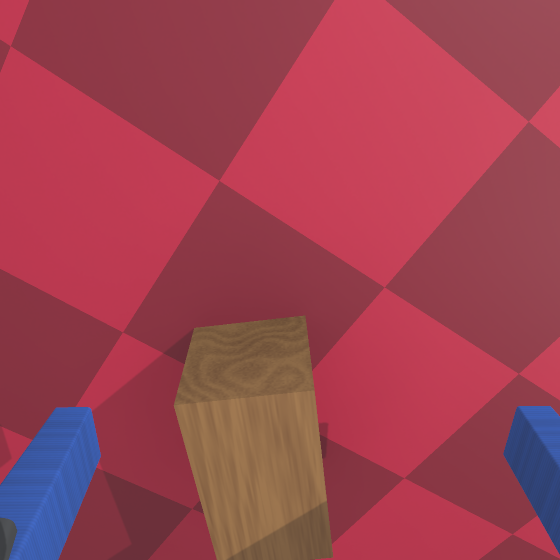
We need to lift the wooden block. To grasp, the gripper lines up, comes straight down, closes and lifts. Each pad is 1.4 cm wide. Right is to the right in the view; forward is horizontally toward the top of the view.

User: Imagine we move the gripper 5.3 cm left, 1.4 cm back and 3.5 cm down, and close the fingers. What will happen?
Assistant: A finger hits the wooden block on the way in.
